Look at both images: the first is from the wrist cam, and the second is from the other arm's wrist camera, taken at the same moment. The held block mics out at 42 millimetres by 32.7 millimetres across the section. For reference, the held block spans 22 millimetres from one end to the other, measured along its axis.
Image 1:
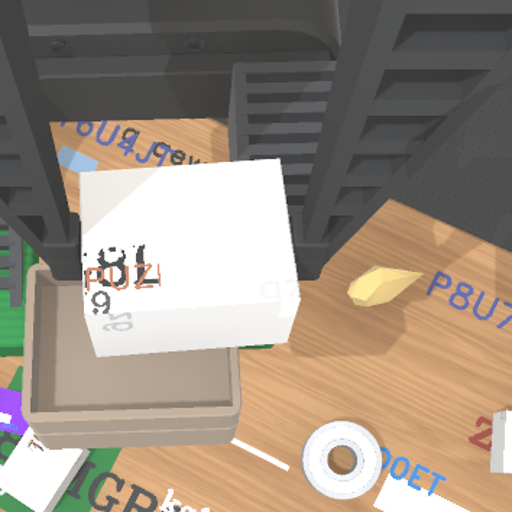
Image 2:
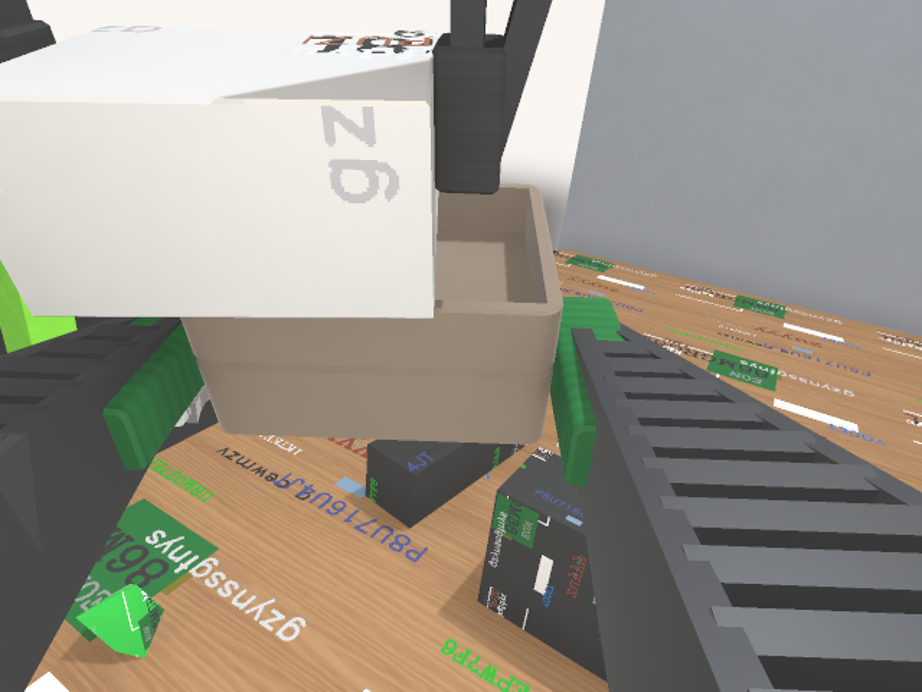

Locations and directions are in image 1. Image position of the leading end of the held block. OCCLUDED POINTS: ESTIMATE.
(186,284)

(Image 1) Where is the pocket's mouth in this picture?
(131,335)

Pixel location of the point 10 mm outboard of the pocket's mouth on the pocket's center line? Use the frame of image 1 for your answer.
(127,316)

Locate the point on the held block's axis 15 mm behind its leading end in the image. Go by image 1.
(186,250)

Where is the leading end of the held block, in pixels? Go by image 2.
(273,245)

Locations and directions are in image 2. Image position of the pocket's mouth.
(386,231)

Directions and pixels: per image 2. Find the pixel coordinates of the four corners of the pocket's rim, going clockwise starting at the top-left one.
(272,180), (529,188), (547,303), (187,292)

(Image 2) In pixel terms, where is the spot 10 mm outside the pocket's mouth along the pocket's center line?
(381,164)

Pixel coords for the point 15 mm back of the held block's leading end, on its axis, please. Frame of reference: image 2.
(247,125)

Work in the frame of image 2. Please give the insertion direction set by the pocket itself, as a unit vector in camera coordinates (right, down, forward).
[-0.02, 0.78, 0.62]

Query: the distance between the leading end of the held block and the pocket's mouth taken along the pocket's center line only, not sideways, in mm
3

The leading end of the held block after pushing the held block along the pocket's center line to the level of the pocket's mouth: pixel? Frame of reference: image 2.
(278,266)

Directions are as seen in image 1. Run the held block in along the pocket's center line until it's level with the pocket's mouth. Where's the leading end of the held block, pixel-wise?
(186,291)

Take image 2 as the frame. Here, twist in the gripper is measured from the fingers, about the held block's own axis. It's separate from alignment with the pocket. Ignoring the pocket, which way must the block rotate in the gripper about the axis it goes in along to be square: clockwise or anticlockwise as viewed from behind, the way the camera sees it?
clockwise

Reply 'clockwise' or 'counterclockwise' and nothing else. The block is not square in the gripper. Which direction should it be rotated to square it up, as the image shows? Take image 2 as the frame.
clockwise

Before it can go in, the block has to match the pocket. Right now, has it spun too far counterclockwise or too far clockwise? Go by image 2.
counterclockwise

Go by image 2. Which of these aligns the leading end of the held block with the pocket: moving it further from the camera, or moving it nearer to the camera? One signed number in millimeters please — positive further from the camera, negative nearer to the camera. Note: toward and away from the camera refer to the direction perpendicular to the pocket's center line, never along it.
7

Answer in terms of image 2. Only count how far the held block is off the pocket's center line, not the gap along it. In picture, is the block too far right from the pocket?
No

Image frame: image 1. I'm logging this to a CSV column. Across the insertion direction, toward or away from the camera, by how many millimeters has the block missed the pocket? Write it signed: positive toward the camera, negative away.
-10
